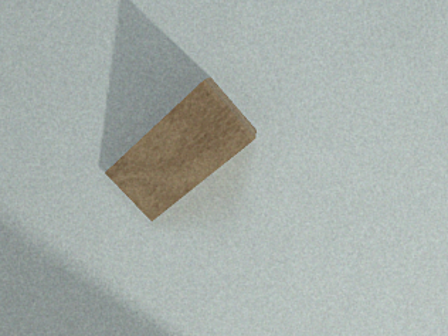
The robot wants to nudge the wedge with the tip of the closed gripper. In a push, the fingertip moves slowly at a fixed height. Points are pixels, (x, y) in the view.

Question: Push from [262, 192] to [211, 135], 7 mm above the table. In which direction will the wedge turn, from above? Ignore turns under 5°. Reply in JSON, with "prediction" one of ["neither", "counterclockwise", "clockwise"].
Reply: {"prediction": "counterclockwise"}
